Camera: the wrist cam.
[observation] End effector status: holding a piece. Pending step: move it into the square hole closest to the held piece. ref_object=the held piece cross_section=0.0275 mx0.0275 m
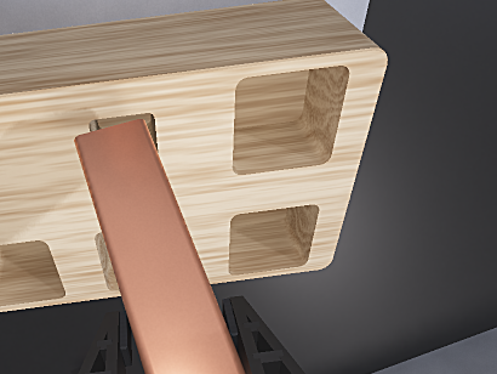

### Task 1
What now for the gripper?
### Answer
Tilt the piece's tail end 13° left and 19° closer to the camera, pivoting on its tip. Shift the piece 5 mm right and 9 mm farther from the camera. Then push it straight in.
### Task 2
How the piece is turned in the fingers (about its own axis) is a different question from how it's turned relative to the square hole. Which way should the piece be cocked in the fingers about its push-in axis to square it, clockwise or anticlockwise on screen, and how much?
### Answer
anticlockwise, 3°
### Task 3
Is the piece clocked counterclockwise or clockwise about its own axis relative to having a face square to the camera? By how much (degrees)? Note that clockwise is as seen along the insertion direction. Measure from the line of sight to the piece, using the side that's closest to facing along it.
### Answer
5° clockwise
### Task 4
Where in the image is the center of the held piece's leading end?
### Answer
[113, 150]
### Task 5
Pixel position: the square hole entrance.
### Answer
[125, 145]
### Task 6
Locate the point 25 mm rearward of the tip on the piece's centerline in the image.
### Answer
[131, 202]
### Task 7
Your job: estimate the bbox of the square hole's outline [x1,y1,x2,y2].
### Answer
[87, 112, 159, 176]
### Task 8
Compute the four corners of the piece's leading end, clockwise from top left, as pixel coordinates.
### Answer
[72, 136], [145, 117], [148, 162], [86, 180]
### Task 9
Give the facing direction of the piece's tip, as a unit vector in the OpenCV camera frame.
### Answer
[-0.31, -0.86, 0.40]
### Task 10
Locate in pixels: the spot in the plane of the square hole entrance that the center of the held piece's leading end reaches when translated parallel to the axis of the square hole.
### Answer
[112, 127]
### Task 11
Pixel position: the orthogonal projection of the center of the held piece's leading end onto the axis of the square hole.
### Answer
[127, 169]
